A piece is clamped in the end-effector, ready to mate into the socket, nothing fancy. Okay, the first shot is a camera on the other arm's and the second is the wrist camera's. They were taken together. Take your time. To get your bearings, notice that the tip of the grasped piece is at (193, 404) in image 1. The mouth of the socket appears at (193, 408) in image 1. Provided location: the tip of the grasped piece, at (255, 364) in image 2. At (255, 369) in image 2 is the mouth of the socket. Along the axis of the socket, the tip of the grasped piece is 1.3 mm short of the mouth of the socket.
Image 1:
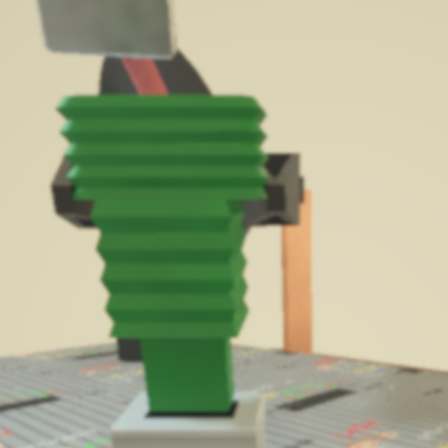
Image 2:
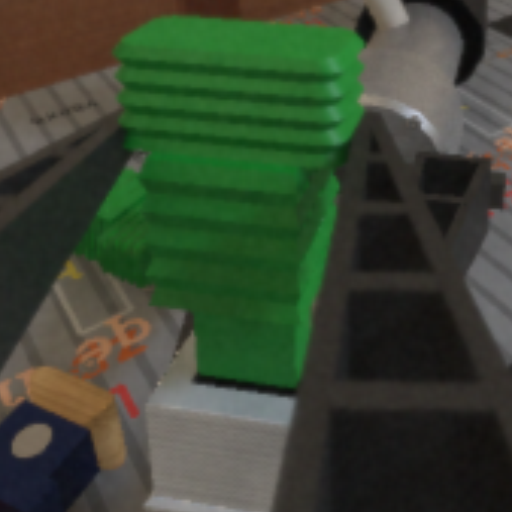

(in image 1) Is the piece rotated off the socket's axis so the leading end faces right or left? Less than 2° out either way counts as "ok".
ok
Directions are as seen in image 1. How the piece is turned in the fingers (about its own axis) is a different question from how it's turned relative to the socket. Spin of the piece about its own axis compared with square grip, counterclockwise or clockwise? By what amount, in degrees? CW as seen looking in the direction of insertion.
Clockwise, 10°
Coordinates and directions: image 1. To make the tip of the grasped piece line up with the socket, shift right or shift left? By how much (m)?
Left, 0.0001 m
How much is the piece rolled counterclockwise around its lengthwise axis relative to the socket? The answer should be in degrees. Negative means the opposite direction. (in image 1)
0
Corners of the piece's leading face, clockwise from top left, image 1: (160, 397), (232, 397), (228, 411), (151, 411)
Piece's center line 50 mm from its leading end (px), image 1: (176, 214)
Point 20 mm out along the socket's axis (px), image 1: (187, 339)
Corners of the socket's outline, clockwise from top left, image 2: (216, 345), (313, 358), (298, 395), (195, 380)
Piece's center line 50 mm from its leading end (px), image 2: (245, 152)
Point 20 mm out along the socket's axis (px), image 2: (252, 289)
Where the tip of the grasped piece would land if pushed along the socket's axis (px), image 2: (255, 369)
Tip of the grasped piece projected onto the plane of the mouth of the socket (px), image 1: (193, 408)
